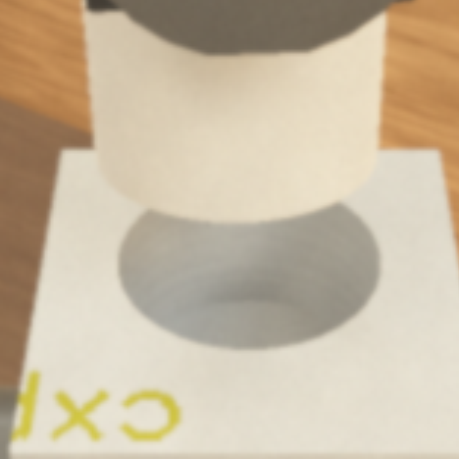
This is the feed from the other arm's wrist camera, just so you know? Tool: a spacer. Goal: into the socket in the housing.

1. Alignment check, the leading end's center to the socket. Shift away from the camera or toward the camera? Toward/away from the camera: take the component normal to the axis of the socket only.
away
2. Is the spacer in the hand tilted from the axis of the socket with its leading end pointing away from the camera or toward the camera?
toward
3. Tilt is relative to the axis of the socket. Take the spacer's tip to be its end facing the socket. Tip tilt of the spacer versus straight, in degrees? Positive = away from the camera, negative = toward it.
-7°
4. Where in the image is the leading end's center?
(236, 149)
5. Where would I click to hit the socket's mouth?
(249, 258)
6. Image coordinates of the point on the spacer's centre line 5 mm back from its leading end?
(235, 96)
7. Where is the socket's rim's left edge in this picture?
(117, 258)
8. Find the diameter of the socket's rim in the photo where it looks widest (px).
264 px
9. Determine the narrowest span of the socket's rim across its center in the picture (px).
171 px
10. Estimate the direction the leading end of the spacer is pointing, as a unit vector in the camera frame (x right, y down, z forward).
[0.00, 0.80, 0.61]
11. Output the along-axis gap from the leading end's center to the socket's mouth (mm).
15 mm
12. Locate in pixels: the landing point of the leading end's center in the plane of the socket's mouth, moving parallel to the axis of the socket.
(237, 278)
